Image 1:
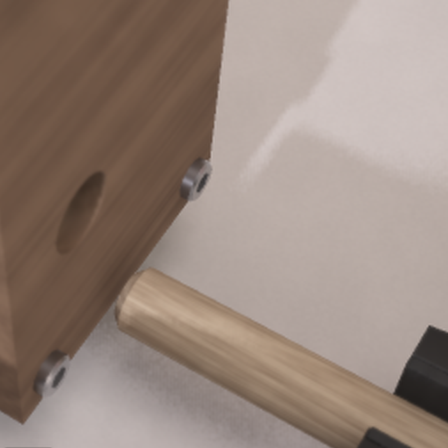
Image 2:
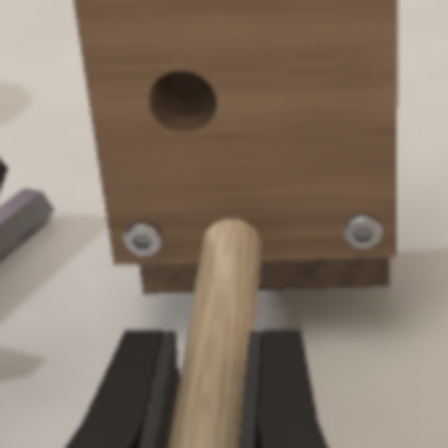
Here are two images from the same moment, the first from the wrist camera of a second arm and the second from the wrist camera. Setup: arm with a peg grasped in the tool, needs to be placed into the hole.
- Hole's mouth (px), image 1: (81, 213)
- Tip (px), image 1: (127, 294)
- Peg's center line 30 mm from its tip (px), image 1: (346, 413)
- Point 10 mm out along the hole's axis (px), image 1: (160, 254)
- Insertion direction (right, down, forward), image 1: [-0.81, -0.44, 0.37]
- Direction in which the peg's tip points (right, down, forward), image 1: [-0.81, -0.44, 0.37]
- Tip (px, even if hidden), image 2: (233, 239)
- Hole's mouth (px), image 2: (182, 102)
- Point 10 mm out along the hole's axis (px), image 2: (174, 131)
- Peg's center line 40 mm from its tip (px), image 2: (210, 415)
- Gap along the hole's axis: 2.7 mm
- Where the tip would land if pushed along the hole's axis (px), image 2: (234, 230)
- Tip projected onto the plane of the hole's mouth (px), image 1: (109, 284)

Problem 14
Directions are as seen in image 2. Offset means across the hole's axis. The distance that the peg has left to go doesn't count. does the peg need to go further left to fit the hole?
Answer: yes

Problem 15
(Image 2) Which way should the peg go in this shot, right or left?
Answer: It should go left.

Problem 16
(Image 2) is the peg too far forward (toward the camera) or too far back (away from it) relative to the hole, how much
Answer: too far back, 20.6 mm

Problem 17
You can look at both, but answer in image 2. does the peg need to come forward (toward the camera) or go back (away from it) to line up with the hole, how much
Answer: forward, 20.6 mm

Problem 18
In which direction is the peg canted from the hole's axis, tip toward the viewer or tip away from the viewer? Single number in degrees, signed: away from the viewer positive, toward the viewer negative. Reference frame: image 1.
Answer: 0
